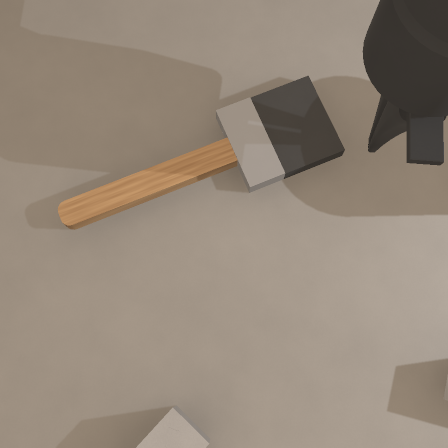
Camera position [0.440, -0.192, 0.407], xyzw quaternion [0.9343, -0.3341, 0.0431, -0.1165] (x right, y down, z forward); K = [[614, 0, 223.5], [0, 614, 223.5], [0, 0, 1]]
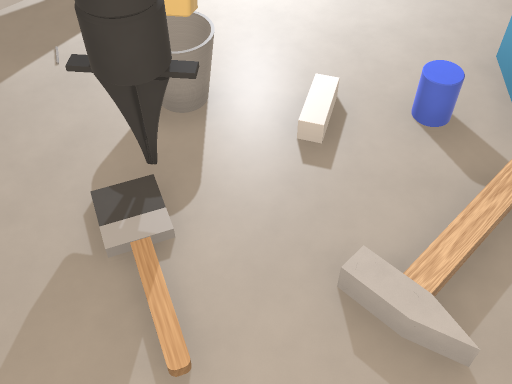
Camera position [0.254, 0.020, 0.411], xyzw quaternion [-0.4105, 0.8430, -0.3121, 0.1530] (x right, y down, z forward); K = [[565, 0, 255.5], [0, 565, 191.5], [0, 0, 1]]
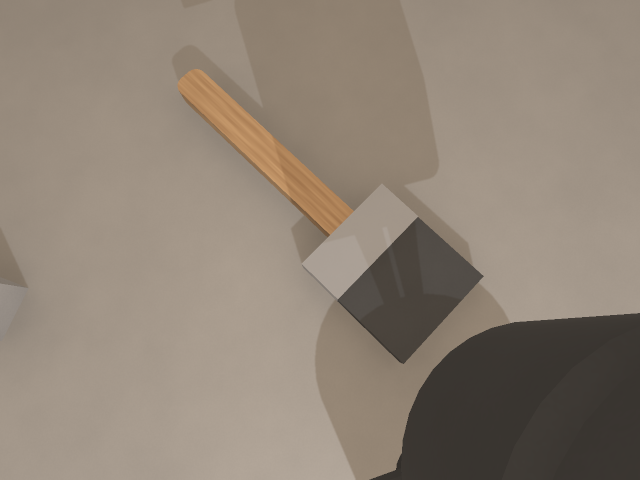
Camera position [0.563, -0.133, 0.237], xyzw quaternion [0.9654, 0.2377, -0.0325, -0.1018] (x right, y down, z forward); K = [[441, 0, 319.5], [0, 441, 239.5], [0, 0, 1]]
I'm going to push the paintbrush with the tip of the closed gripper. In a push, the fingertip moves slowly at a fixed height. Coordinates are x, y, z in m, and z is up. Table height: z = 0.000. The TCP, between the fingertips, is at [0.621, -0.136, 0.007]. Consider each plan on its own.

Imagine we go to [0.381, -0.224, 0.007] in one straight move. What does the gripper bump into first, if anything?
The hammer

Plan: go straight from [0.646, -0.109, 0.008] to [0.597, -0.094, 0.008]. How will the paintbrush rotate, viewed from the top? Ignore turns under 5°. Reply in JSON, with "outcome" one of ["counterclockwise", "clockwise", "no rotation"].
{"outcome": "no rotation"}

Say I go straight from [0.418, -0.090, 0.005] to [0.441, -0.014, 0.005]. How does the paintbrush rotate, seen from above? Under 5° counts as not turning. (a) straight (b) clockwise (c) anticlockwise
b

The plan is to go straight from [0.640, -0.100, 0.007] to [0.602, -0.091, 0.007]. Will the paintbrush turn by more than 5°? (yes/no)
no

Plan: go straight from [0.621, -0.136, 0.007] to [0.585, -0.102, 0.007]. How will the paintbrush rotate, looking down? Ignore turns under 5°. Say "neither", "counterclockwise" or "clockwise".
neither

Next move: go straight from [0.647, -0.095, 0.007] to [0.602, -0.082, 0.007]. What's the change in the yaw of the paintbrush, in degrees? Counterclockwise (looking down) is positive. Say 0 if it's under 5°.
0
